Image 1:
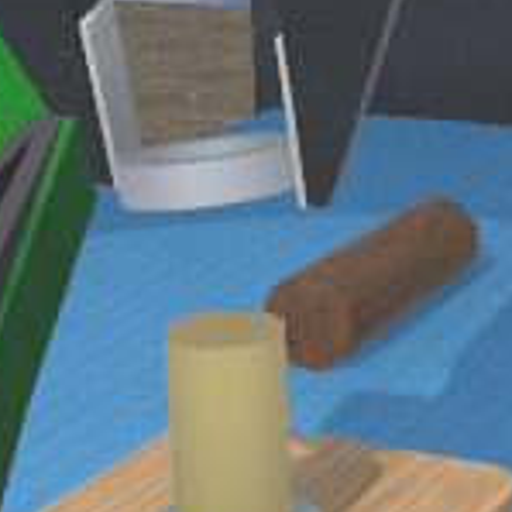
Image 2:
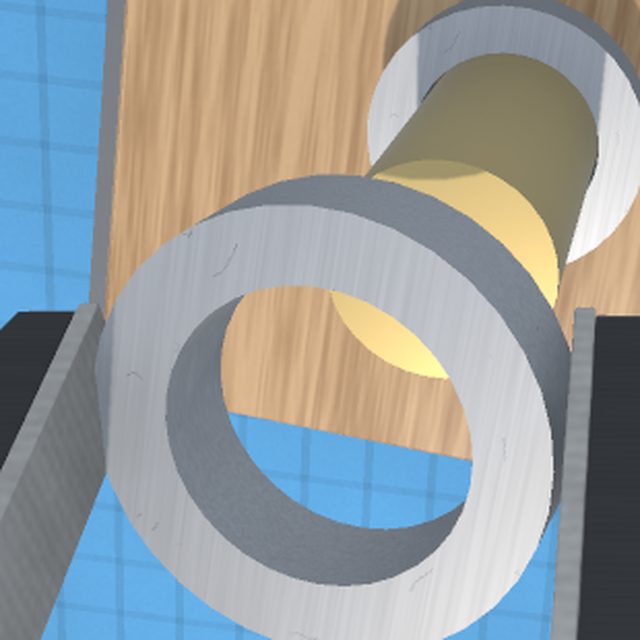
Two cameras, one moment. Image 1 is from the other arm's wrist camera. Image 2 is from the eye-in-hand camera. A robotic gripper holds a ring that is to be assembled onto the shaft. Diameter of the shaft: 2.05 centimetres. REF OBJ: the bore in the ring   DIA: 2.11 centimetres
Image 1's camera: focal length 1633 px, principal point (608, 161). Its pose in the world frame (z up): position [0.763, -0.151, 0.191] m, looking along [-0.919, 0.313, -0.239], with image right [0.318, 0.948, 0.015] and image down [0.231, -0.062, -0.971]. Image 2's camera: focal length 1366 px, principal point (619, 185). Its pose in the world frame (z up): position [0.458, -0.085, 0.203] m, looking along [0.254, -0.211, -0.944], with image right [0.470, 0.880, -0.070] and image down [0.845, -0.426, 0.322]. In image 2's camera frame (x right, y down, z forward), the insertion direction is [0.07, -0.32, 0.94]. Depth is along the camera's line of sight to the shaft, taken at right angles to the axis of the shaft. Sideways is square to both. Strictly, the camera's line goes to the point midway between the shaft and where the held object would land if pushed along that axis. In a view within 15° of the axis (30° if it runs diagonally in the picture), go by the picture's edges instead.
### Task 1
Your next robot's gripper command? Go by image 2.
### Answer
Swing the ring's back end 8 deg right, pivoting on its leading end. Move the ring 1.2 mm right. Then slide it straight on.

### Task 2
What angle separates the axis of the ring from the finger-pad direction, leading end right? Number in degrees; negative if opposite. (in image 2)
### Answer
10
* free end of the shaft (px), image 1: (225, 328)
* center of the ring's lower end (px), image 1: (216, 191)
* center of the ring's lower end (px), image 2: (360, 392)
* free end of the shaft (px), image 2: (441, 272)
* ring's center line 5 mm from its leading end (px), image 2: (331, 423)
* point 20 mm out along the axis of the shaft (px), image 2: (388, 376)
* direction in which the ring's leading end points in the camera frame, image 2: [0.20, -0.26, 0.94]
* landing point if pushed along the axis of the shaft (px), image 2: (430, 261)
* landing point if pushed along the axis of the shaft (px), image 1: (222, 326)
